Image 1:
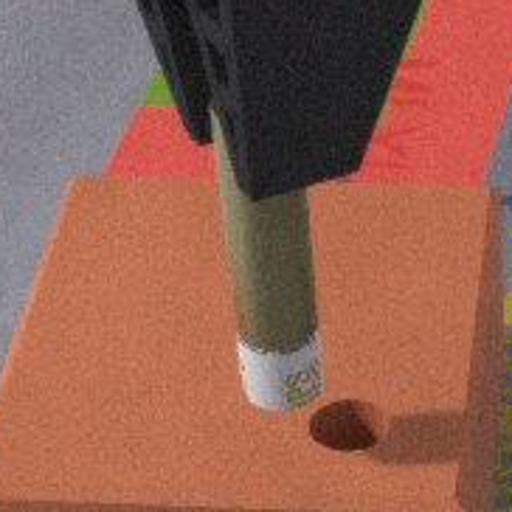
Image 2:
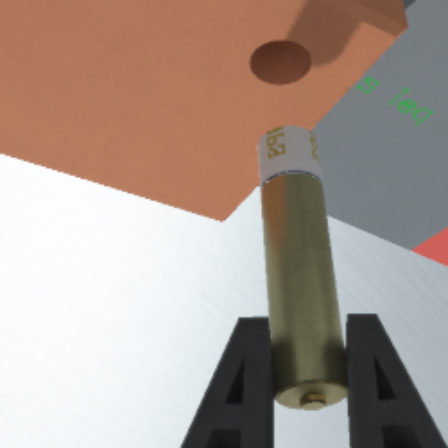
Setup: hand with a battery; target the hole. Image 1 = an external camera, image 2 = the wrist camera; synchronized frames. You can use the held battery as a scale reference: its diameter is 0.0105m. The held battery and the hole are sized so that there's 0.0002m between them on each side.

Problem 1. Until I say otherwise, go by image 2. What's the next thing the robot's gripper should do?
Swing the battery's back end 2° left and 2° to the near side, pivoting on its leading end. Move the battery 9.3 mm to the near side. Then slide it straight in.
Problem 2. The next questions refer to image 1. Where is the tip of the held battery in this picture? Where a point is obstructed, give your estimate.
[283, 386]
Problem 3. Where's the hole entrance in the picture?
[349, 425]
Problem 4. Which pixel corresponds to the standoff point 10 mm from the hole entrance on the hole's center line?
[346, 365]
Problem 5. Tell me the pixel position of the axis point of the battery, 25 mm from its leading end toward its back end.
[267, 231]
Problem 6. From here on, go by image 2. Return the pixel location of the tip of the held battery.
[287, 142]
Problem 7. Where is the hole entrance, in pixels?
[280, 63]
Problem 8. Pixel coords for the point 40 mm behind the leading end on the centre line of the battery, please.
[309, 368]
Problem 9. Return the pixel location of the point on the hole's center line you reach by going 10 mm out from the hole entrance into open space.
[282, 104]
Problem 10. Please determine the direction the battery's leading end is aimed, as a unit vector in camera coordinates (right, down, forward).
[-0.08, -0.74, 0.67]
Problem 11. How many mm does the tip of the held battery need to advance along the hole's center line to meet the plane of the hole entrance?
10.6 mm
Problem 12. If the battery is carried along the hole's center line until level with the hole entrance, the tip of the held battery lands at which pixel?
[284, 99]
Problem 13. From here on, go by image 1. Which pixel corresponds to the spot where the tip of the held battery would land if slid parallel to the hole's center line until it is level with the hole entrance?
[288, 449]
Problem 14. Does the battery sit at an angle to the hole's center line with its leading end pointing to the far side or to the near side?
far side
